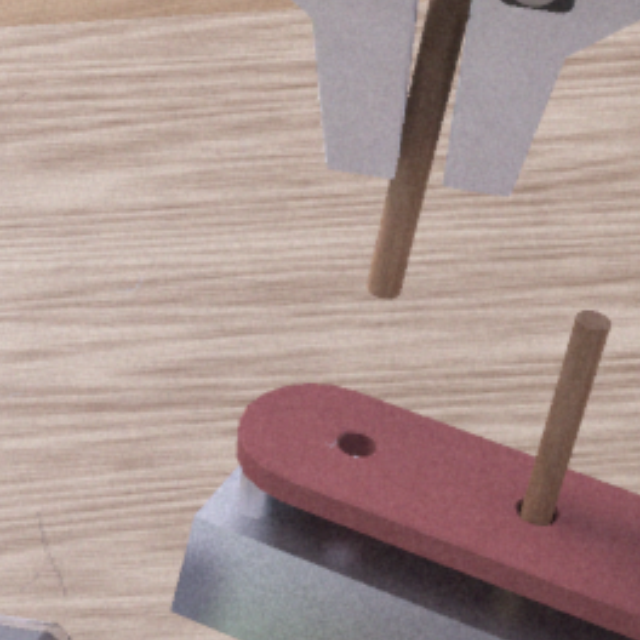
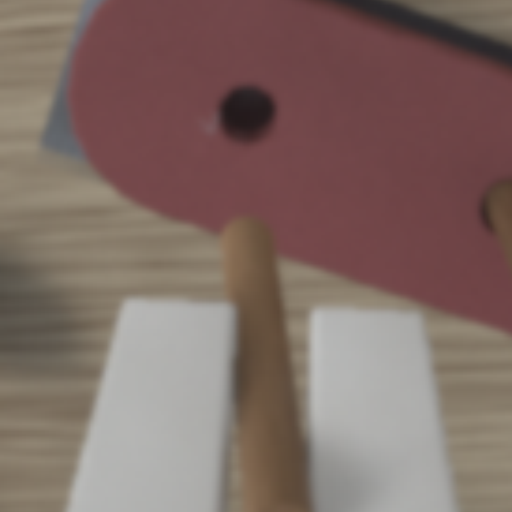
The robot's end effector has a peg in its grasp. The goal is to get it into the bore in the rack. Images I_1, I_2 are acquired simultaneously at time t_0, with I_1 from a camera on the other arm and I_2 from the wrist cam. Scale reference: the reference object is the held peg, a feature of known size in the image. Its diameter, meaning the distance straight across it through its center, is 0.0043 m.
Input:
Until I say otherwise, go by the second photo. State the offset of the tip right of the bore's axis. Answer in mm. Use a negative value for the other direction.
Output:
-0.1
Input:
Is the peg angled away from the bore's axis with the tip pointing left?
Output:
yes
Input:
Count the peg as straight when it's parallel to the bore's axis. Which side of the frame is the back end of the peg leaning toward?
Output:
Right
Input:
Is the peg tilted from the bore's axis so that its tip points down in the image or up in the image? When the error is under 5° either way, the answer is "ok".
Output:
up
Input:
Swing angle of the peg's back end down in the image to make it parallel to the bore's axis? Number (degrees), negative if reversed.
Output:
-7
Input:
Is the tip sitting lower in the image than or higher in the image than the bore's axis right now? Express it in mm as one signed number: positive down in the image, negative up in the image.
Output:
+3.6
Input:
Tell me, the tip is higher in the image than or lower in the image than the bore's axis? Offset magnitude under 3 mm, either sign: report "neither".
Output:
lower
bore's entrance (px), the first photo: (357, 443)
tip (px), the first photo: (383, 288)
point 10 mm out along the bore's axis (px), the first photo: (367, 384)
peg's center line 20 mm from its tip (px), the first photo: (417, 145)
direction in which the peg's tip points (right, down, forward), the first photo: [-0.18, 0.66, 0.73]
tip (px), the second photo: (247, 241)
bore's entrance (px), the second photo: (248, 115)
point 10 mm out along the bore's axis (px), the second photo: (248, 142)
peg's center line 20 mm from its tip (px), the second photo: (261, 359)
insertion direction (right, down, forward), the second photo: [-0.03, -0.41, 0.91]
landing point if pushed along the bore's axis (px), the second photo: (248, 153)
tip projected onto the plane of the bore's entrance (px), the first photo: (355, 459)
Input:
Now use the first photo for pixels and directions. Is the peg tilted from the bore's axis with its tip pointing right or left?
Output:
left
